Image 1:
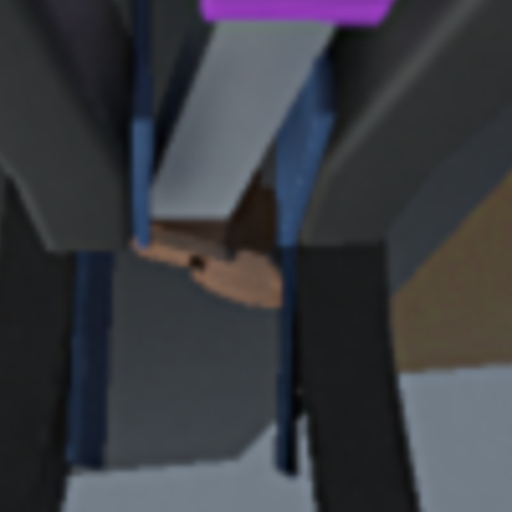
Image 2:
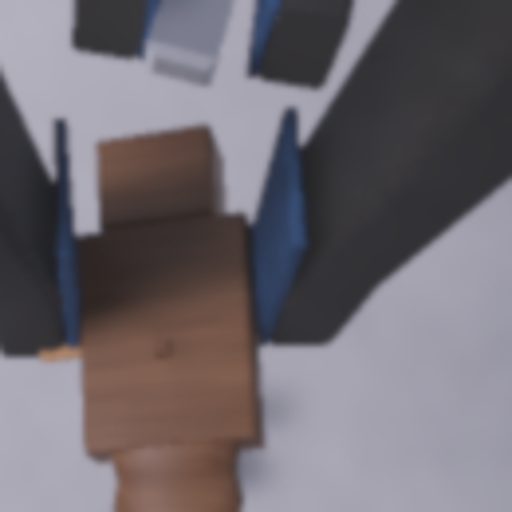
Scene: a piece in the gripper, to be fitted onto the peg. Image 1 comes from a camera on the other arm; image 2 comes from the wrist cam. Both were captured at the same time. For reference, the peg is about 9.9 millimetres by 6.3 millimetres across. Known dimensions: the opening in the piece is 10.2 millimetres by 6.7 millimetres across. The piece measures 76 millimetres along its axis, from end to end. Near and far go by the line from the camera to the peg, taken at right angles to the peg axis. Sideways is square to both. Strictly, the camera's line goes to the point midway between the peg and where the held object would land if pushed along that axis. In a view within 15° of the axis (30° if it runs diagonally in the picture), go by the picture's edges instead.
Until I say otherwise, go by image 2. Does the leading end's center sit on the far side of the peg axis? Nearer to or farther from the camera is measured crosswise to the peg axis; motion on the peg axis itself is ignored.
yes
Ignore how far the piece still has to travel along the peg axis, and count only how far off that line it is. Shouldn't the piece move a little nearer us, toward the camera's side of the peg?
Yes
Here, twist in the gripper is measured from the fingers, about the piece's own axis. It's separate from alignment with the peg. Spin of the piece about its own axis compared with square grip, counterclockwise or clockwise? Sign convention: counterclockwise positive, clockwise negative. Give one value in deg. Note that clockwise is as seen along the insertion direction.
14
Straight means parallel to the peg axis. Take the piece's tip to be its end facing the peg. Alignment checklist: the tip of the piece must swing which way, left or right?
right
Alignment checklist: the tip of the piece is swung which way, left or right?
left
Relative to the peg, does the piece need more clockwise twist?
Yes.
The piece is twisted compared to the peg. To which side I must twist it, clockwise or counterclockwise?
Clockwise
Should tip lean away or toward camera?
away
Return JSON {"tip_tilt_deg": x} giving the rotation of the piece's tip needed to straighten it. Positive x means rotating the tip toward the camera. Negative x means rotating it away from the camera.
{"tip_tilt_deg": -5}
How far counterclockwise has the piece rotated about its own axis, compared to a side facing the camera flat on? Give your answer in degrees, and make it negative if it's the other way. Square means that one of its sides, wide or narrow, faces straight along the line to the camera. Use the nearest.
11
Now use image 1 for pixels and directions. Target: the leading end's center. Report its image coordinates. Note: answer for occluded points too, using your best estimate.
[173, 179]
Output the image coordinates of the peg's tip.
[182, 193]
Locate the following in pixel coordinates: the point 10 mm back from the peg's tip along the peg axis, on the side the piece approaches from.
[169, 220]
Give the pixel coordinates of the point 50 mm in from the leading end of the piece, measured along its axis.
[226, 254]
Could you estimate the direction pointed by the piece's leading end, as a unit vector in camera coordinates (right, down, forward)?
[-0.20, -0.06, -0.98]
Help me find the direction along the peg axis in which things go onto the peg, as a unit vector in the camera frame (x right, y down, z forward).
[0.10, -0.17, -0.98]
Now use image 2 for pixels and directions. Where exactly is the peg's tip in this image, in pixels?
[177, 71]
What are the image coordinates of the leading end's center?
[160, 150]
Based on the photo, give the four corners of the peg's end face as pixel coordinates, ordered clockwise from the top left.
[154, 56], [205, 70], [201, 86], [151, 72]
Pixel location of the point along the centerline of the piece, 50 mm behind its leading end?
[177, 502]
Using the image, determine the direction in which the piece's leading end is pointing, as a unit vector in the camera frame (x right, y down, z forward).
[-0.04, -0.99, 0.14]
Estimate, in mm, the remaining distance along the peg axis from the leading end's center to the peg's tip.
9.4 mm
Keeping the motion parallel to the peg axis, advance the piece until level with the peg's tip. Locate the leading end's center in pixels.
[176, 93]
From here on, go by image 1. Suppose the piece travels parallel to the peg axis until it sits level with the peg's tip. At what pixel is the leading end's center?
[185, 152]
